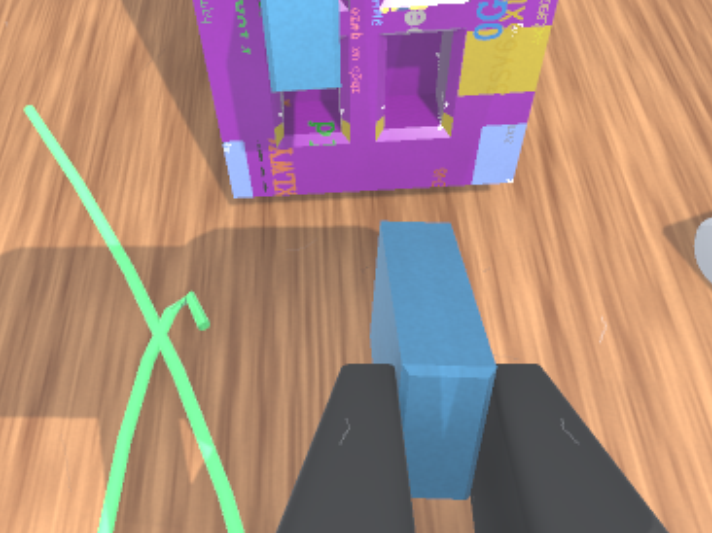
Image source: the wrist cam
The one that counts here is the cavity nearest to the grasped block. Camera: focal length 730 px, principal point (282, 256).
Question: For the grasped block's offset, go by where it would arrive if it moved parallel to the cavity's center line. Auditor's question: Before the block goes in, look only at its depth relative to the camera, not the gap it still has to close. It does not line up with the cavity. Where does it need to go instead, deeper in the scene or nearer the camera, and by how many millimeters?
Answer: Nearer the camera, 1.2 mm

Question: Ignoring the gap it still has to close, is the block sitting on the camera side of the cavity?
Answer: No

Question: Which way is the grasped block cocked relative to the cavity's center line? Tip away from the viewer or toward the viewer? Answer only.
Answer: away

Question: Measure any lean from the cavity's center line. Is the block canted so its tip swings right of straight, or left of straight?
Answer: Left

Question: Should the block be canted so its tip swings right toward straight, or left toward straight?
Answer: Right

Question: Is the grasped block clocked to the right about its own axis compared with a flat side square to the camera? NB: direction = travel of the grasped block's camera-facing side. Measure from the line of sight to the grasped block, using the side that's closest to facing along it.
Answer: yes

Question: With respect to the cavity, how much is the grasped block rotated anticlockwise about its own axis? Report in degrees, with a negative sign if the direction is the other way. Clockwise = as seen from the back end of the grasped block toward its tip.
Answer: -5

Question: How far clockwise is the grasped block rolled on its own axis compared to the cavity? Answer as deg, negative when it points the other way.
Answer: +5

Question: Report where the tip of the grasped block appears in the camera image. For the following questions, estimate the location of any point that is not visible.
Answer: (407, 279)

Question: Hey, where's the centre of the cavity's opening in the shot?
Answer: (417, 89)

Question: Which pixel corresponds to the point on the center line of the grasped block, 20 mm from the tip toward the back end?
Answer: (423, 362)

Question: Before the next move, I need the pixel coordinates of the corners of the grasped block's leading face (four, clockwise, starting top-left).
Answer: (385, 223), (443, 225), (428, 330), (375, 328)

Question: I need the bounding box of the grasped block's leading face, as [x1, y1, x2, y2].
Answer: [375, 223, 443, 330]

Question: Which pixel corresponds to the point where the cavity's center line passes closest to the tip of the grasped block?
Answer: (446, 269)

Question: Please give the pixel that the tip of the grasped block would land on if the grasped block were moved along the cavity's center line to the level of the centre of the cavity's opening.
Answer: (385, 100)

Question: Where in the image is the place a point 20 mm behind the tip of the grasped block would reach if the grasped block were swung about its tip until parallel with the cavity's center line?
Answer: (422, 397)
